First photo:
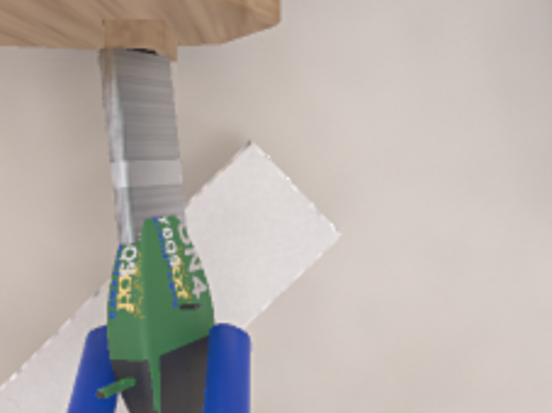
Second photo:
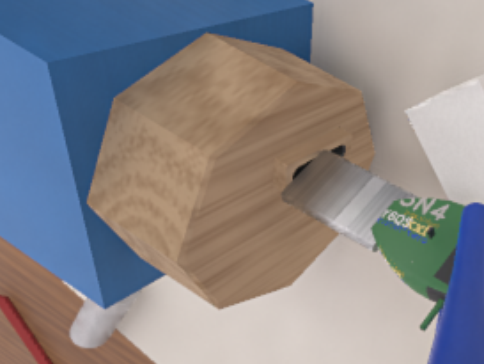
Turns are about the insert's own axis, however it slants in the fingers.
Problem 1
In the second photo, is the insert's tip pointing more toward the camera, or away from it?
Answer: Away
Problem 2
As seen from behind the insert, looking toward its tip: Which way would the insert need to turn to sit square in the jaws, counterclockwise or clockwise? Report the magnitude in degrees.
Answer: 26° clockwise
